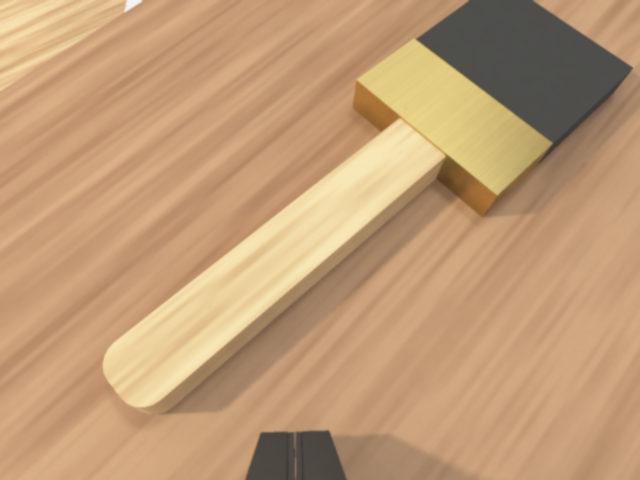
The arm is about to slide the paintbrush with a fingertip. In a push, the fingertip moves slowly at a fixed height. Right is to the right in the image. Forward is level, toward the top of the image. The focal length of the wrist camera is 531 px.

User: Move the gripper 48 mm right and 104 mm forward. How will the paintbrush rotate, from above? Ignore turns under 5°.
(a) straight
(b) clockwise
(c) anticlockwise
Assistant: a

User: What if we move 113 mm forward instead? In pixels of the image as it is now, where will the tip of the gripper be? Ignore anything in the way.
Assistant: [302, 72]

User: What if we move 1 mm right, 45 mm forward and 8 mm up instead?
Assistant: [302, 258]
